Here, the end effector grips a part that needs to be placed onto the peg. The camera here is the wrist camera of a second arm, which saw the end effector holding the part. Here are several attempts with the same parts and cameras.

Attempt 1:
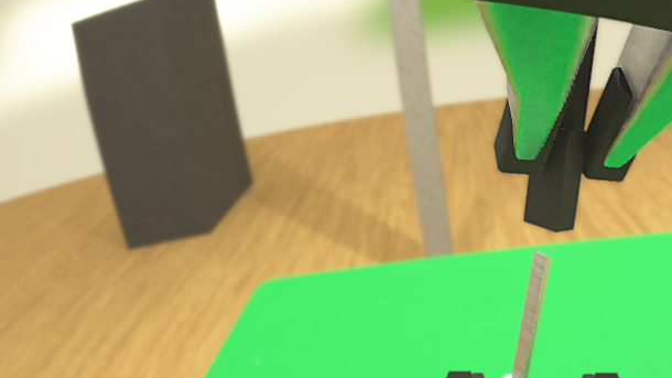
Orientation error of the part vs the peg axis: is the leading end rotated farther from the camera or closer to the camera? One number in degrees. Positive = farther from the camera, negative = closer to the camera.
1
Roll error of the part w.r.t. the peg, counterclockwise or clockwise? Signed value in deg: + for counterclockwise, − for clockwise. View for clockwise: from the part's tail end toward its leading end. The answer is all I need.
16
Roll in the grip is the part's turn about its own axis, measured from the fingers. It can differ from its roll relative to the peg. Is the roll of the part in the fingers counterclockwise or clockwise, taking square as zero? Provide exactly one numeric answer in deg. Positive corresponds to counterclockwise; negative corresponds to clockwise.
31
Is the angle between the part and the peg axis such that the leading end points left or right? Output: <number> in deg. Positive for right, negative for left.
3

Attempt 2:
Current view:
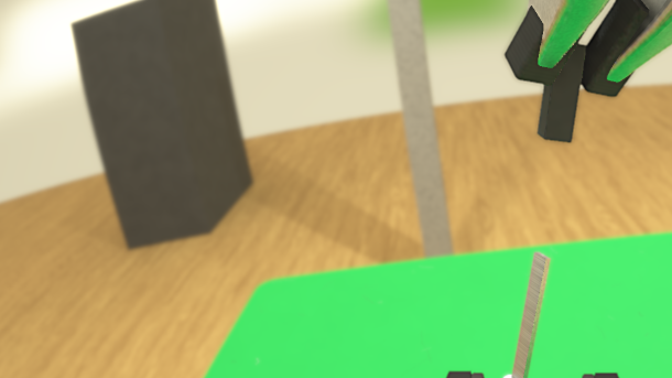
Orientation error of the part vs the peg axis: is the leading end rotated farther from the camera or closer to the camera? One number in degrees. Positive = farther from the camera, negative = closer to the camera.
1
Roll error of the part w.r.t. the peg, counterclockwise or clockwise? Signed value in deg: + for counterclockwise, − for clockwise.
-22
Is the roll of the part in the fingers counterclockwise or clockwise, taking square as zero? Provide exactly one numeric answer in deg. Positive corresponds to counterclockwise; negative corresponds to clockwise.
-23
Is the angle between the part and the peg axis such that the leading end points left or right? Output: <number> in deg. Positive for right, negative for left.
2

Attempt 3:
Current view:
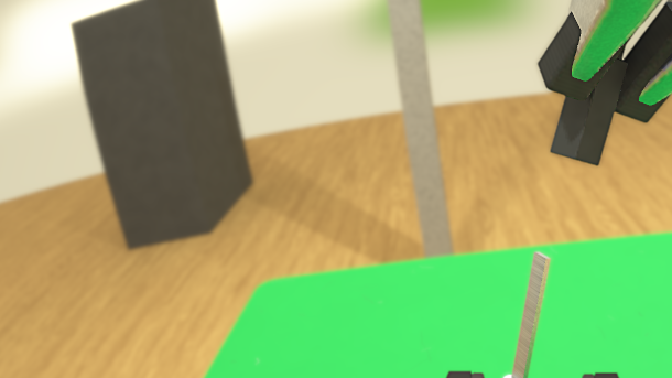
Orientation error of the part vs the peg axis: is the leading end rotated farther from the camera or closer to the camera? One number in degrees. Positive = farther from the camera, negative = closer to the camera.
-6
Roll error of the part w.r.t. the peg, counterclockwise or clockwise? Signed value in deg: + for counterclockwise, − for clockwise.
-3
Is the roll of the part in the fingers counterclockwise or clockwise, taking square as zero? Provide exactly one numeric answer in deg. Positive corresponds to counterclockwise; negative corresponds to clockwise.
3
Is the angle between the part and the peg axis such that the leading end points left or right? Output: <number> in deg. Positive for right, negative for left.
-5

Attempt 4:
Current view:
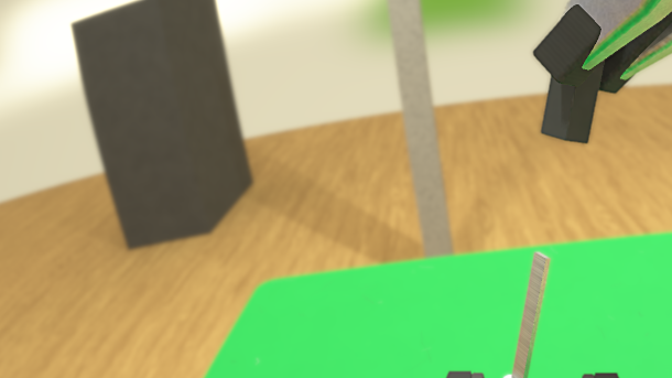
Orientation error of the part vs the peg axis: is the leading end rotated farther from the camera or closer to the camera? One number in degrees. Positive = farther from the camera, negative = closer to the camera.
0
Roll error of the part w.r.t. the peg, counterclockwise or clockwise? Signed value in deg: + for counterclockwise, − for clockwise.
0
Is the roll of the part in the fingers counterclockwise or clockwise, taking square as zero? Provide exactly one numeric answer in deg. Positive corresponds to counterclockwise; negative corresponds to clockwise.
-26
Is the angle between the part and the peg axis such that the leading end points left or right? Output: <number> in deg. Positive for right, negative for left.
0

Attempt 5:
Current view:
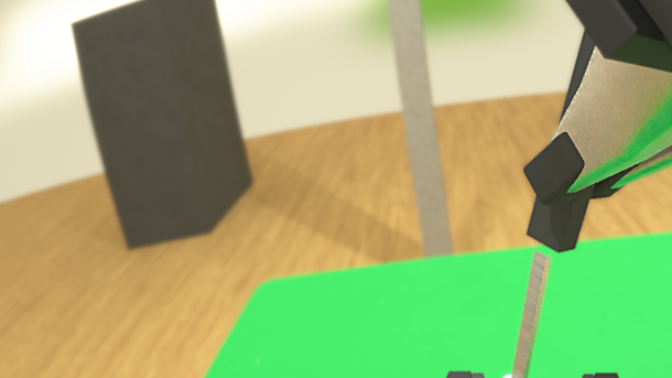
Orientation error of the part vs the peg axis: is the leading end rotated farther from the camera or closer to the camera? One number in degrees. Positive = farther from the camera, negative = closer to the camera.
7
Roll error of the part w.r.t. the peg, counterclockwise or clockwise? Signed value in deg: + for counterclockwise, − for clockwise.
19
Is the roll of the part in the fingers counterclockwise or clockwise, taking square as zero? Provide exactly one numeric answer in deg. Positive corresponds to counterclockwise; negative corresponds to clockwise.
0
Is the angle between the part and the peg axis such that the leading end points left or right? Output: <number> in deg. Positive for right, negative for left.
-5

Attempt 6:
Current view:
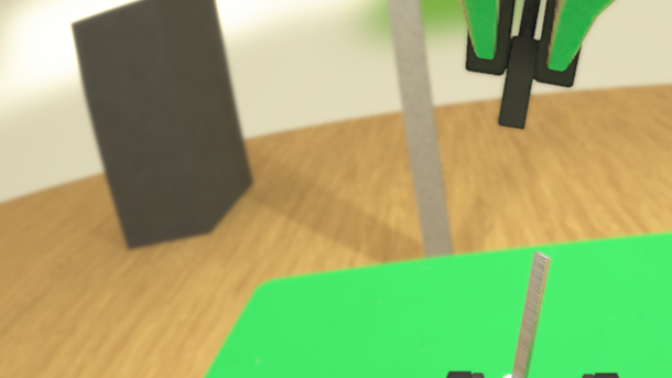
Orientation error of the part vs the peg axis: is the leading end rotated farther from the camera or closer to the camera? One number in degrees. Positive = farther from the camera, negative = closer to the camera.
0
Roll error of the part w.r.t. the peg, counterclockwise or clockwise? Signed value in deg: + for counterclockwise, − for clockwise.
-27
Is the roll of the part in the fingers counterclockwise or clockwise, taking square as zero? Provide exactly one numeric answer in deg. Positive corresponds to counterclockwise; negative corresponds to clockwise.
6
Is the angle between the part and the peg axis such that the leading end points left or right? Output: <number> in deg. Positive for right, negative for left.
0
